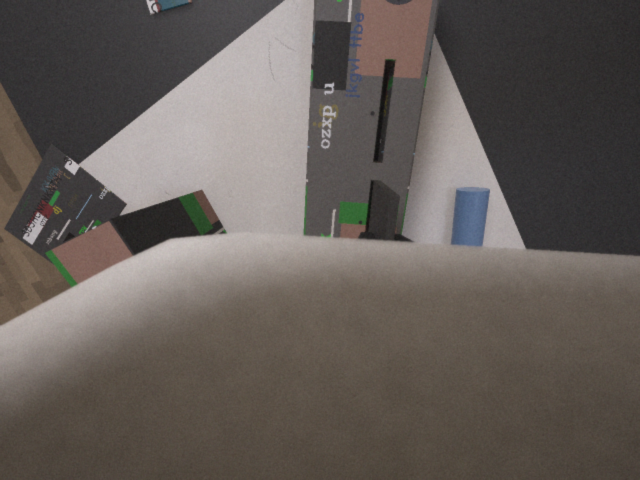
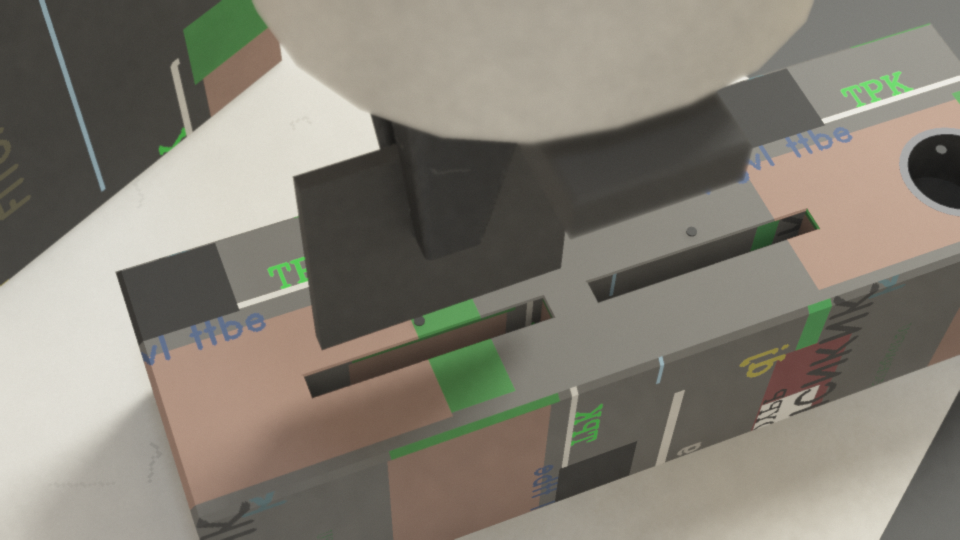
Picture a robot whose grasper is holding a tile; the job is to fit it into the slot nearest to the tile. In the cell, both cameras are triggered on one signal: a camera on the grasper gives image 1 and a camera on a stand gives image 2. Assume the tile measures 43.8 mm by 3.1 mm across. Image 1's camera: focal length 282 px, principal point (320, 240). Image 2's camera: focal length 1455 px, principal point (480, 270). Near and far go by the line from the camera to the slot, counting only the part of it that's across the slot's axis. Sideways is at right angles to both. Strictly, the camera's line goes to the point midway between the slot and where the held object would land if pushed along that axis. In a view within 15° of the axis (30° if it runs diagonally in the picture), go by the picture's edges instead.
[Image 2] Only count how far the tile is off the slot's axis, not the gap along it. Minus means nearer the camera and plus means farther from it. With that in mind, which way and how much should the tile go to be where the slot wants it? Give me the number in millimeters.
-2 mm
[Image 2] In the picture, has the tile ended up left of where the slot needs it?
No
